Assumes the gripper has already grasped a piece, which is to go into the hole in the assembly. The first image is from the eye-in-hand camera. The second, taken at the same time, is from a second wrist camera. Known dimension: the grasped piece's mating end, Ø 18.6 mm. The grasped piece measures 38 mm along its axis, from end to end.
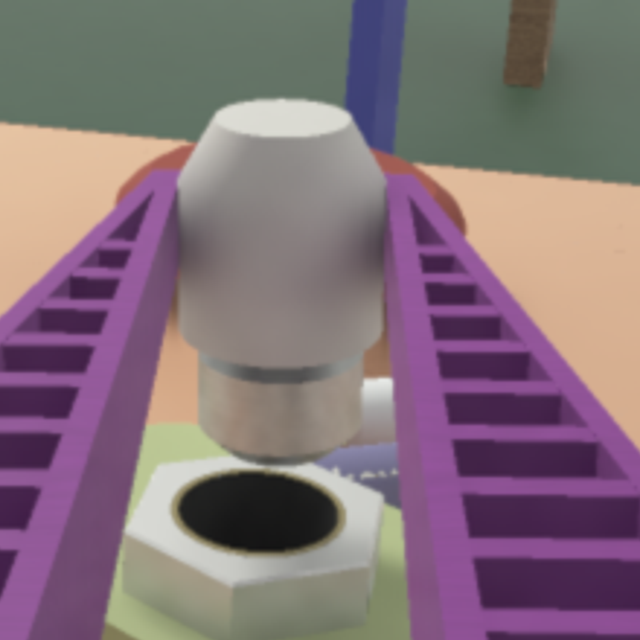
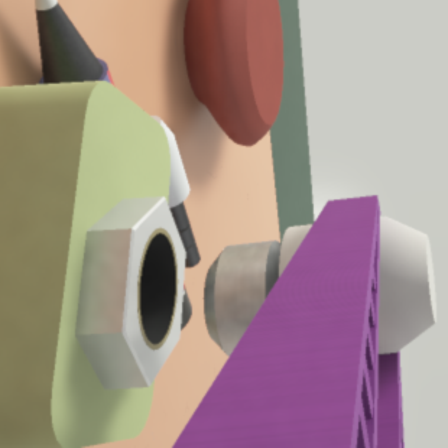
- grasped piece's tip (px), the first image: (279, 440)
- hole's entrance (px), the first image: (258, 510)
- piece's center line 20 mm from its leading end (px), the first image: (281, 275)
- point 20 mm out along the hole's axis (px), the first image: (269, 353)
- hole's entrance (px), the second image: (158, 287)
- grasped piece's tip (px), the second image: (215, 301)
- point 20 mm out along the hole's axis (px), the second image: (270, 281)
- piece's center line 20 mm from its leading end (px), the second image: (328, 289)
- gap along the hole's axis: 10.6 mm
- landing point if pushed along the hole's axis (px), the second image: (155, 305)
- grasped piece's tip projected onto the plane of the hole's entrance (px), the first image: (273, 523)

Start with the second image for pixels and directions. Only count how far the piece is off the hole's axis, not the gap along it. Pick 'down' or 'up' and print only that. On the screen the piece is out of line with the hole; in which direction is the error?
down

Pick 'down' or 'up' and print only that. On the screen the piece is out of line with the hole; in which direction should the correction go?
up

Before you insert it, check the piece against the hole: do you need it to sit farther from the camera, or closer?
Farther

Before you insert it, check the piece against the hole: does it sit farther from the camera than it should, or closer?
Closer

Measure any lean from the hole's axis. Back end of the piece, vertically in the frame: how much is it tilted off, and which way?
2.8°, up

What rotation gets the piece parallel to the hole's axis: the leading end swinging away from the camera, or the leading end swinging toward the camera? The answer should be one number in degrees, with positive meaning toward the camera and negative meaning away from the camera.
1.7
